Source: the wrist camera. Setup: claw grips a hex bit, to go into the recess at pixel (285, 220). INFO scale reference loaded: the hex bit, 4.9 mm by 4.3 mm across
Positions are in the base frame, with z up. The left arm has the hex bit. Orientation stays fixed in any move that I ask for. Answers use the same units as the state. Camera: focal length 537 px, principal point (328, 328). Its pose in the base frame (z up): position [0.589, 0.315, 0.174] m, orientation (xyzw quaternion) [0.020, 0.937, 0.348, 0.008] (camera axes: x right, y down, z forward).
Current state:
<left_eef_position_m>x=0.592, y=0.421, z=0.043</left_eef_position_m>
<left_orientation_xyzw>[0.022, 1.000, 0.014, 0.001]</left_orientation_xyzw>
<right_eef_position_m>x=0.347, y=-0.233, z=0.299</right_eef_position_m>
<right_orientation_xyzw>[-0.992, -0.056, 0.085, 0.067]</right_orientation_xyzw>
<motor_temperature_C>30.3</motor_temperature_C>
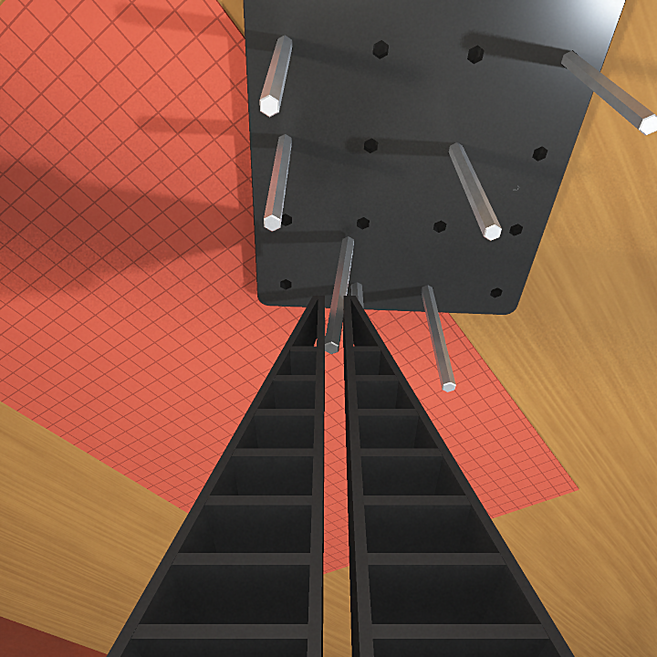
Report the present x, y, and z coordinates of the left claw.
x=0.592, y=0.421, z=0.043
